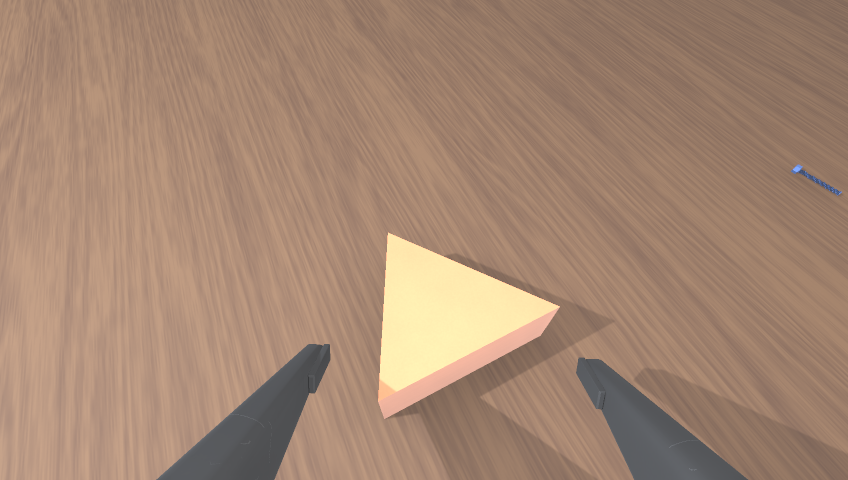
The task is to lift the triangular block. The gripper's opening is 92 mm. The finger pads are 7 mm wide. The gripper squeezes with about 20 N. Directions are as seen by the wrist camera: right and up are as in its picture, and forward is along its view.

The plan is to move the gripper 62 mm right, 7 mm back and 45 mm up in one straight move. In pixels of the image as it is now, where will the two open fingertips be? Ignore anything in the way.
(498, 230) and (759, 242)

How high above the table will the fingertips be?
65 mm

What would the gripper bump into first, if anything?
Nothing
